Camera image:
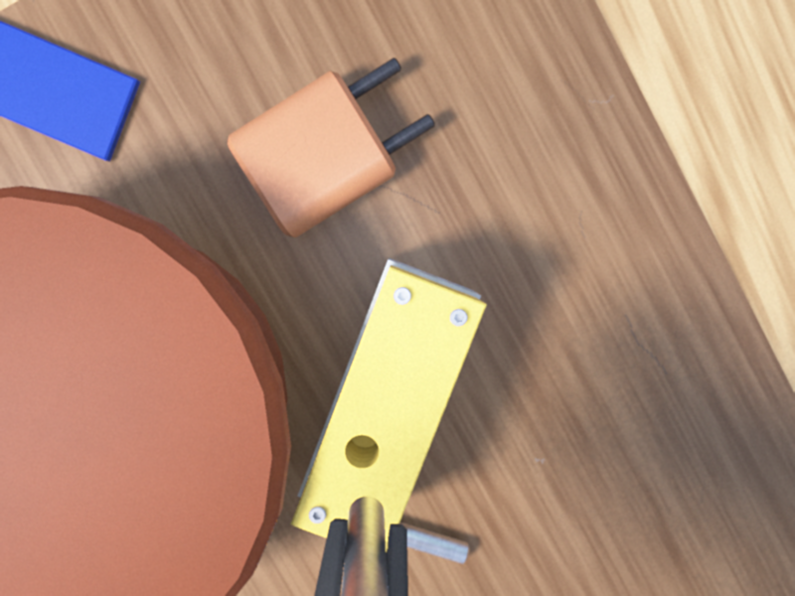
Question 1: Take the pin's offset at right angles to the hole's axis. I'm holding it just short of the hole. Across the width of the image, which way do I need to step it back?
To the left.
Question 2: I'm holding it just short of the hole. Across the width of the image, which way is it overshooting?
To the right.
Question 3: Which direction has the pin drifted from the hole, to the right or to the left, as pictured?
It has drifted to the right.
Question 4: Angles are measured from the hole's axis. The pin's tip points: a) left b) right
a
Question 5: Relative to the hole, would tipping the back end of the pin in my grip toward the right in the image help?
No
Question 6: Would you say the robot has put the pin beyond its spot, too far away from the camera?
No
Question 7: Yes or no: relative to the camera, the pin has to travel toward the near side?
No
